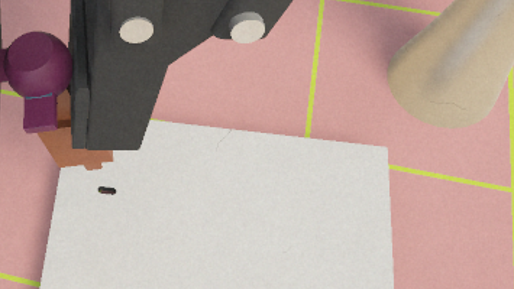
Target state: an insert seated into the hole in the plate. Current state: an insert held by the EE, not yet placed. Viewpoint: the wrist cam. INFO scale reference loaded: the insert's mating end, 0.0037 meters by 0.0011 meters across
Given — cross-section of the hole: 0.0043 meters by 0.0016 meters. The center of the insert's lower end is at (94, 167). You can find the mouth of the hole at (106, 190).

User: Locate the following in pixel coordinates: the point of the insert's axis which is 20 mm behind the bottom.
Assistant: (71, 126)

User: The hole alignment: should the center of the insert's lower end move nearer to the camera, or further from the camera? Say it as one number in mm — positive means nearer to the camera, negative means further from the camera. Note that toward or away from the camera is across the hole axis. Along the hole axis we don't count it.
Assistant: -1

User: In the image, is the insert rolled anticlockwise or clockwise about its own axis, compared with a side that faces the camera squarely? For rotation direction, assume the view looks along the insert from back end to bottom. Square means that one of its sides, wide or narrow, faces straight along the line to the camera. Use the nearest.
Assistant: Clockwise

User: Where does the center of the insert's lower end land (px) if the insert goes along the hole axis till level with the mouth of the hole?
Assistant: (96, 193)

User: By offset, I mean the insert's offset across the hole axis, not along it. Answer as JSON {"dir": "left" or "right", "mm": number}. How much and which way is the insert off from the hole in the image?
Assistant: {"dir": "left", "mm": 3}

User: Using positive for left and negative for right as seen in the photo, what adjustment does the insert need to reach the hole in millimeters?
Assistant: -3 mm

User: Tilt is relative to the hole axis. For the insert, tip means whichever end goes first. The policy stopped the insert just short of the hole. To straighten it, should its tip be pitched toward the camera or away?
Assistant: Its tip should be pitched away from the camera.

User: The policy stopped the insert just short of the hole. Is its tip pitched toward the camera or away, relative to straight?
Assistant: Its tip is pitched toward the camera.

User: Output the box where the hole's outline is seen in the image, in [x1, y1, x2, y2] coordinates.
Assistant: [97, 186, 116, 194]

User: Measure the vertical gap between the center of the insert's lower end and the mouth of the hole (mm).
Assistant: 16 mm

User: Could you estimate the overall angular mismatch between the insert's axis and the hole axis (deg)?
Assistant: 11.1 degrees
